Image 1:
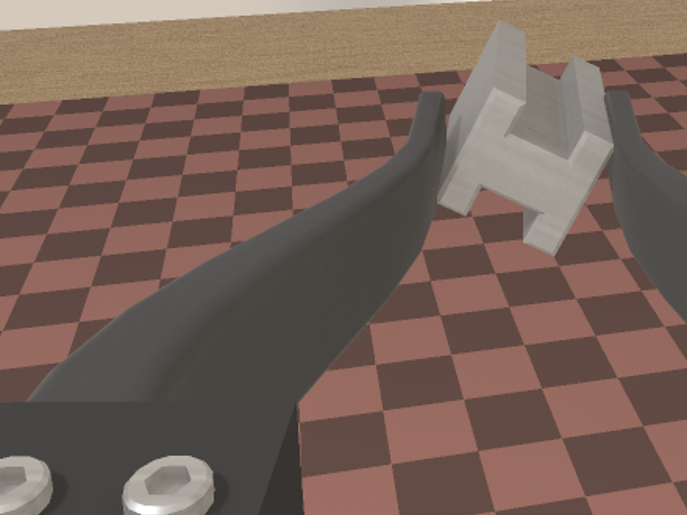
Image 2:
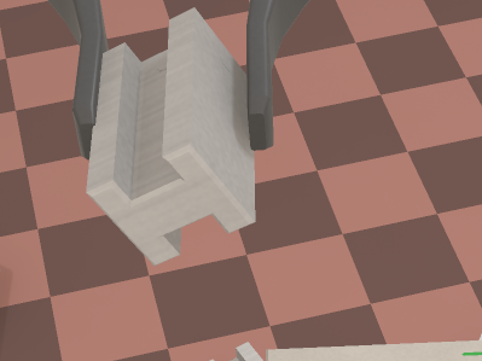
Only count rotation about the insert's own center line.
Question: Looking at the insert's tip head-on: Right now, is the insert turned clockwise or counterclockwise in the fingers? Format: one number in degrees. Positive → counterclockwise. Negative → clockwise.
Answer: 27

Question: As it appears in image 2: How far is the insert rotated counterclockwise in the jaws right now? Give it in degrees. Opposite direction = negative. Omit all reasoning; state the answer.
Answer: 27

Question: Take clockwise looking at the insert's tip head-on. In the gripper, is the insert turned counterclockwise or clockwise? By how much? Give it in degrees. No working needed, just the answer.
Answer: counterclockwise, 27°
